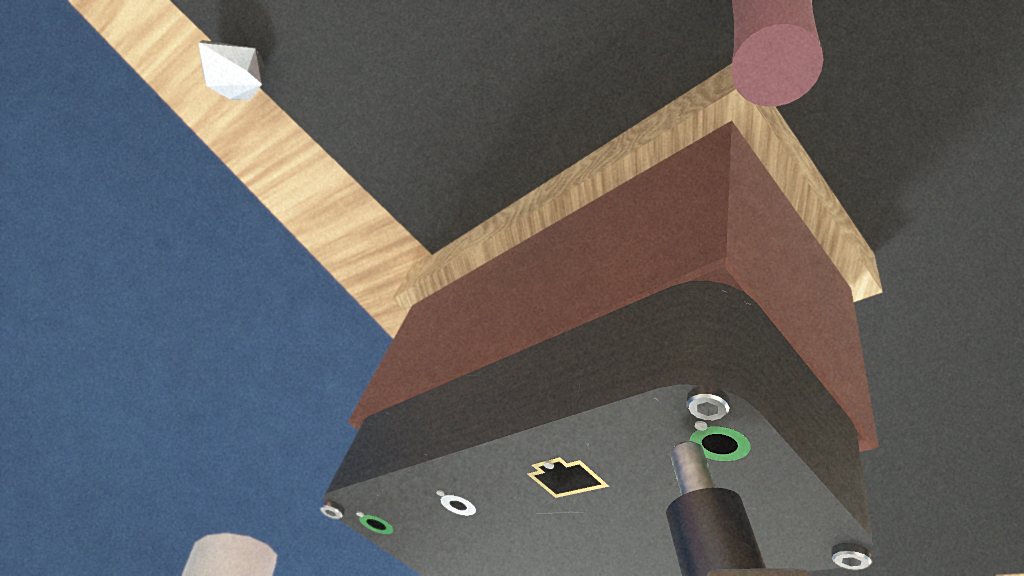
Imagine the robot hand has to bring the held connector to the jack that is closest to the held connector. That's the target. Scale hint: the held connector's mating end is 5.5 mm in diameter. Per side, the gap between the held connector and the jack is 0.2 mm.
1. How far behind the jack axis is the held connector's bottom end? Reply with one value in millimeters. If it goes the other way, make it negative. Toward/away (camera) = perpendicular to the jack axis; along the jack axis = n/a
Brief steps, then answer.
Tip at [685, 447], jack at [719, 444]
Gap along the axis ≈ 2.7 mm
Pushed straight in, it lands at [686, 434]
Its miss has a component of 5.2 px toward the viewer
Scale that way ≈ 3.46 px/mm
Offset = 5.2 / 3.46 = 1.5 mm
So: -1.5
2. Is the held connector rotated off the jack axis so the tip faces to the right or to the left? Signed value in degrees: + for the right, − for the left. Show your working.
Tip at [685, 447]
10 mm back along its center line: [701, 502]
If it were straight, that would be at [680, 501]
The difference has a component of 21.4 px to the right
At about 6.72 px/mm, that's 21.4 / 6.72 = 3.2 mm
Its rear end leans asin(3.2 / 10) = 19° that way, so its tip points to the left
So: -19
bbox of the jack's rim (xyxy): [701, 433, 737, 454]
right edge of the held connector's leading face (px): [696, 446]
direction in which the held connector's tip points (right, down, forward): [-0.05, -0.66, 0.75]
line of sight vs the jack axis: 55°
